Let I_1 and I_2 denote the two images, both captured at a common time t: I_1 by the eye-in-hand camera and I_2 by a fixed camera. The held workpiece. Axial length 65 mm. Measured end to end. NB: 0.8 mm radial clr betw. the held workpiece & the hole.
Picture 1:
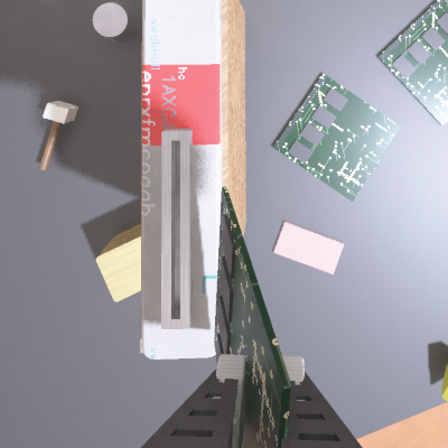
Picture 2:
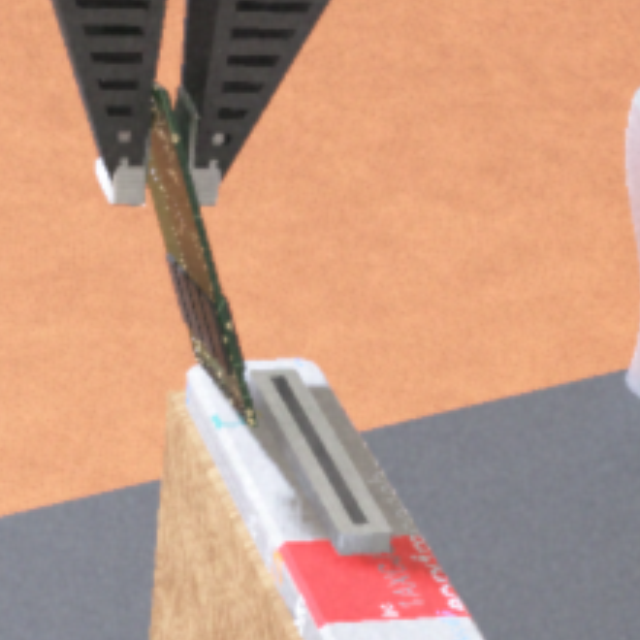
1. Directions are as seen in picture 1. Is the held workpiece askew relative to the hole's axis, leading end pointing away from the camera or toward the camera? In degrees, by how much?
toward, 9 degrees
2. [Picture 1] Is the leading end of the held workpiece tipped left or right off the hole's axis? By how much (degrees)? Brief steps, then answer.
Leading end at (219, 268)
50 mm back along its center line: (256, 431)
If it were straight, that would be at (193, 387)
The difference has a component of 77.8 px right
At about 4.59 px/mm, that's 77.8 / 4.59 = 16.9 mm
Its tail end leans asin(16.9 / 50) = 20° that way, so its leading end points left
Answer: left, 20 degrees
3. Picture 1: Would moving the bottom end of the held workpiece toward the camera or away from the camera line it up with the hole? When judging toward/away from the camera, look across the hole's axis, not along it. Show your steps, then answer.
Picture 1: leading end at (219, 268), hole at (175, 229)
Picture 2: leading end at (225, 391), hole at (317, 446)
Let g be the gap along the axis, d the offset away from picture 1's camera, and s the offset to the right in picture 1
s ≈ 18.6 mm
In picture 1 it looks 4.2 mm out along the axis: 0.42 g + 0.9 d - 0.12 s = 4.2
In picture 2 it looks 8.7 mm out along the axis: 0.89 g + 0.45 d + 0.02 s = 8.7
Solving: g = 7.5 mm, d = 3.6 mm
Answer: toward
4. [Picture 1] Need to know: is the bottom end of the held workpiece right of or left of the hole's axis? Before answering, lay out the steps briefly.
Leading end at (219, 268), hole at (175, 229)
Gap along the axis ≈ 7.5 mm
Pushed straight in, it lands at (222, 257)
Its miss has a component of 53.3 px right
Scale that way ≈ 2.86 px/mm
Offset = 53.3 / 2.86 = 18.6 mm
Answer: right
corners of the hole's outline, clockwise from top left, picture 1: (171, 140), (180, 140), (180, 319), (171, 319)
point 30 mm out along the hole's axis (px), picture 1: (152, 274)
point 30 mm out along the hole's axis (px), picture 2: (331, 304)
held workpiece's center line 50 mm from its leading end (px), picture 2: (159, 145)
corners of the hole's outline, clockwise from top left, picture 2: (268, 376), (284, 375), (369, 524), (353, 524)
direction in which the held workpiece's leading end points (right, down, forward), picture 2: [0.27, 0.93, 0.23]
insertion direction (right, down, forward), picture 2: [-0.03, 0.90, 0.45]
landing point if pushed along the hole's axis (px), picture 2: (222, 426)
